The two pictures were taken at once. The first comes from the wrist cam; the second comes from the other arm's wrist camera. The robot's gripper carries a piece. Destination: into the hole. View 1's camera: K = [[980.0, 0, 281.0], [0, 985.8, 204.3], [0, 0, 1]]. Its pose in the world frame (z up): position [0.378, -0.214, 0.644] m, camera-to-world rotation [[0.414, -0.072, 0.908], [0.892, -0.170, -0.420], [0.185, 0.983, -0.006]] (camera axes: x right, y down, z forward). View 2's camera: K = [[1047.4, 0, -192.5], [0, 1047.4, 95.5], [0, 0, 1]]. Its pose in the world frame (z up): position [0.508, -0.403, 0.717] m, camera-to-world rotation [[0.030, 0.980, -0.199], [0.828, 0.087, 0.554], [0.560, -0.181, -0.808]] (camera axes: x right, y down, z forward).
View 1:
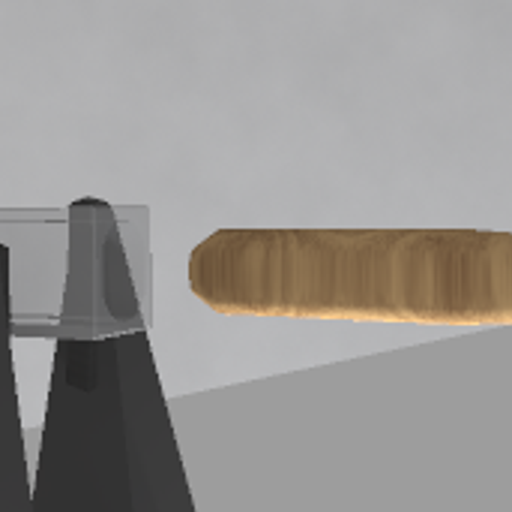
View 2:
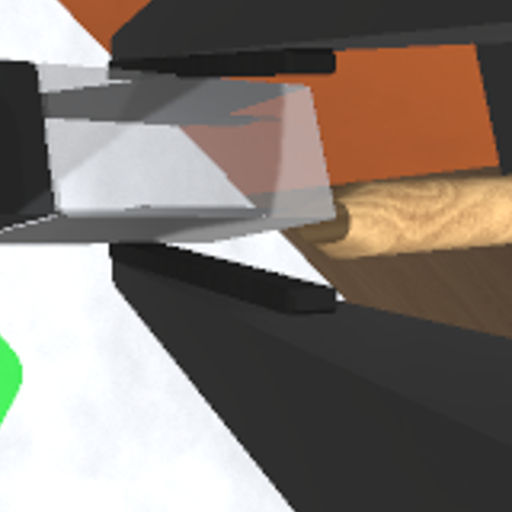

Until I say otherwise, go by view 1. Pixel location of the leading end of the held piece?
x=198, y=270

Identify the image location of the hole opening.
x=124, y=270

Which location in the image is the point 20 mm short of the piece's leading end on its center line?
x=325, y=273

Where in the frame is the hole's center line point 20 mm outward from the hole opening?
x=251, y=272

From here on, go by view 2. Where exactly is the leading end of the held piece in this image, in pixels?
x=323, y=221

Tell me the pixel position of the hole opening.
x=258, y=168

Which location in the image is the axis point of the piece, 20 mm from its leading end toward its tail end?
x=435, y=214

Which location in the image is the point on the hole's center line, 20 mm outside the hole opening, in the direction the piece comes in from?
x=377, y=173

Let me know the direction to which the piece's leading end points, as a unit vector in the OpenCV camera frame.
[-0.90, -0.01, -0.43]

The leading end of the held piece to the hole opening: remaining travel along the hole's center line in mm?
9 mm

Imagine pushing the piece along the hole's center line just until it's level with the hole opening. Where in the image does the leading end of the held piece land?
x=269, y=221

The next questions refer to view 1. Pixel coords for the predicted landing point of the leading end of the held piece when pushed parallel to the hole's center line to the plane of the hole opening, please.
x=147, y=269

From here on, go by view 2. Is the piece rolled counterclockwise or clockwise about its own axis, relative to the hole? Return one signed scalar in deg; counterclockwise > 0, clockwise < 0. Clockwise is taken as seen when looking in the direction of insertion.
0.0

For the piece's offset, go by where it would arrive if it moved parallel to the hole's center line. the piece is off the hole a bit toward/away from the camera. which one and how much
toward, 1 mm

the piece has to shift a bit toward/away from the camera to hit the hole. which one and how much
away, 1 mm

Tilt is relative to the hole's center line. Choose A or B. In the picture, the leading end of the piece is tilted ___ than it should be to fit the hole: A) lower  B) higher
A

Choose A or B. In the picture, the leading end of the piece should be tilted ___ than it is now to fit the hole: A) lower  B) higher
B

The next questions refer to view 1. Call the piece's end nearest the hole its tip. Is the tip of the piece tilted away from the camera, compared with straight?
Yes

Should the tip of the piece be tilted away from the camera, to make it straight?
No
